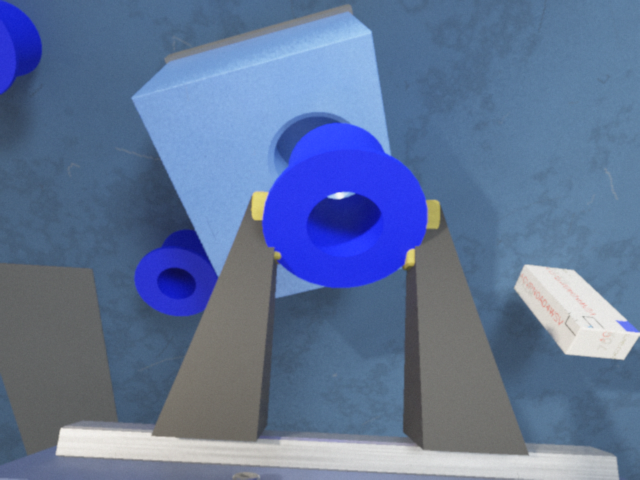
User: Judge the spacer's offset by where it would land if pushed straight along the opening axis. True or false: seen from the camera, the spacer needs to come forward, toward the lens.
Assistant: False

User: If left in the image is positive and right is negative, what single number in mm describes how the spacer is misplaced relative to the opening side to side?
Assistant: -5.4 mm

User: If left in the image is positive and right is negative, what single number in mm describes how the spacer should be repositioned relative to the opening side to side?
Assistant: +5.4 mm

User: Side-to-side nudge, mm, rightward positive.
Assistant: -5.4 mm

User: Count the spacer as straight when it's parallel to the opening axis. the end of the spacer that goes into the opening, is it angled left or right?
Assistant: right
